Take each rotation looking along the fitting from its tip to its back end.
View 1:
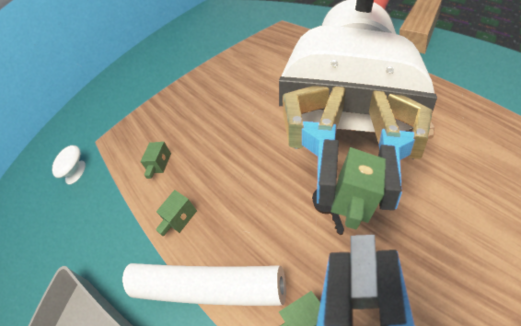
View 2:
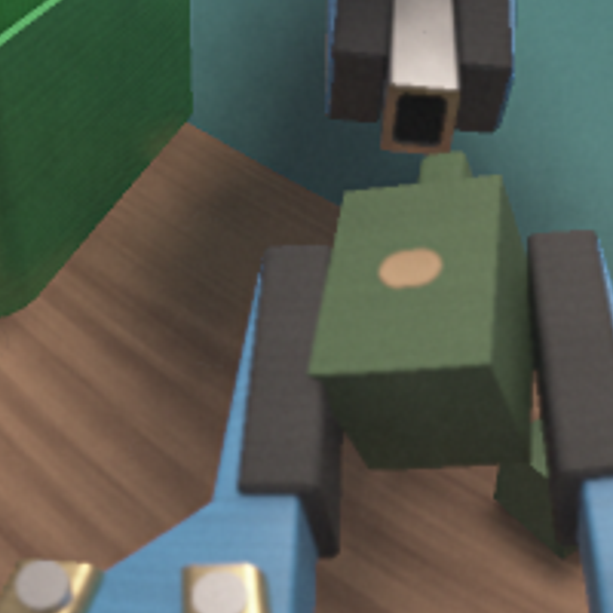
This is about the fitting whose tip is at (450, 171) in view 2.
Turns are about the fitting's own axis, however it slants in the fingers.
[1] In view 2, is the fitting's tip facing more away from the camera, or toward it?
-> Away
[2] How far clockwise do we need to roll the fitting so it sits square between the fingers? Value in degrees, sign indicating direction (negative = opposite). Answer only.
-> -11
